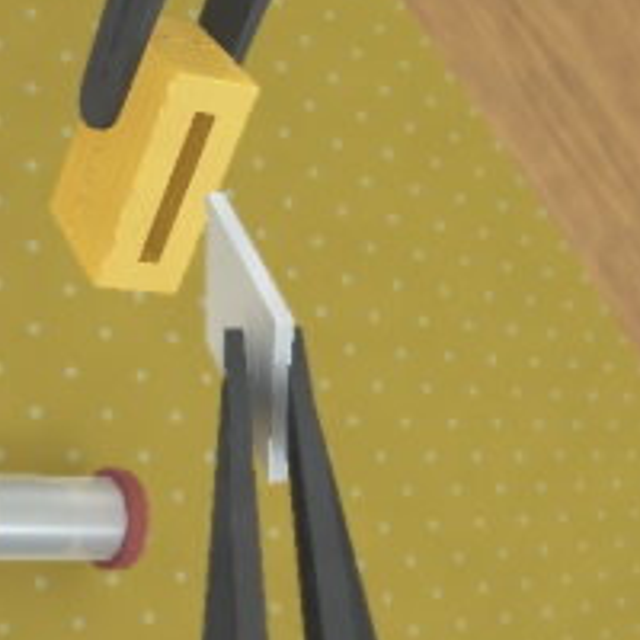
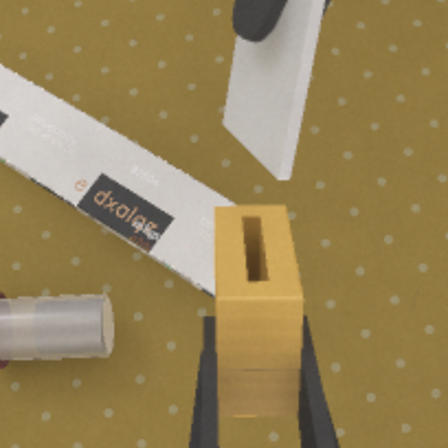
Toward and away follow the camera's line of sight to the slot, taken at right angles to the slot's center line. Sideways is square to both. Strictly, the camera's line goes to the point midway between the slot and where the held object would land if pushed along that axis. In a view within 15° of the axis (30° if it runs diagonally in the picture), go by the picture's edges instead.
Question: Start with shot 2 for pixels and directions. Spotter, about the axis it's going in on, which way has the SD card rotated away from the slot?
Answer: Counterclockwise
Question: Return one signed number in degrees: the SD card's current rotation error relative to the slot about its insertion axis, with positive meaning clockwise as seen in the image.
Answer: -20.8
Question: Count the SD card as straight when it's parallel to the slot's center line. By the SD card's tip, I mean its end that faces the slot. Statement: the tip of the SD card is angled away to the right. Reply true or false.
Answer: false
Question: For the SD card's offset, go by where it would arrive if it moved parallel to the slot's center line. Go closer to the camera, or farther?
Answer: Closer.
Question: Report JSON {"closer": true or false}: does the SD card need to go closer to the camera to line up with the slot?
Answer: {"closer": true}
